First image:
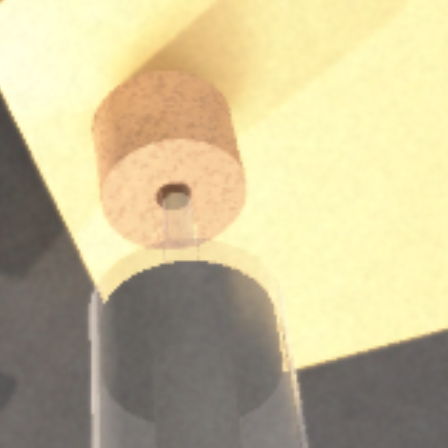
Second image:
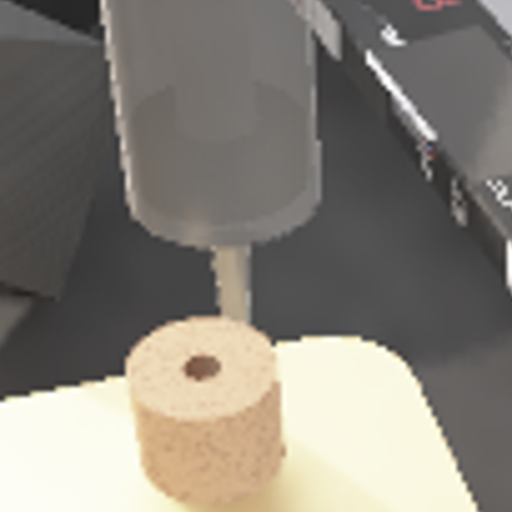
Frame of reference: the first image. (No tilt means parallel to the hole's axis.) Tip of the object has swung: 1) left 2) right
2

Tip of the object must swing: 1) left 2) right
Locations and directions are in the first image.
1

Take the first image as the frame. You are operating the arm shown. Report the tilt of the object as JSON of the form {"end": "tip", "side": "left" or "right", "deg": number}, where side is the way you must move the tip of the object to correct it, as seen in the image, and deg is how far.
{"end": "tip", "side": "left", "deg": 3}

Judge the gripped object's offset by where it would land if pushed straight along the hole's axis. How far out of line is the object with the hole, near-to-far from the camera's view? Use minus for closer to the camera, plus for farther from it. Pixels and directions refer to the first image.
-4 mm

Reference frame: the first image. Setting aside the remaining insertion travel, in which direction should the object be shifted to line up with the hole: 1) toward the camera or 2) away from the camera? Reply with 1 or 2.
2

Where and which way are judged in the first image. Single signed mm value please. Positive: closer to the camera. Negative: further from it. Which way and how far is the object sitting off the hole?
4
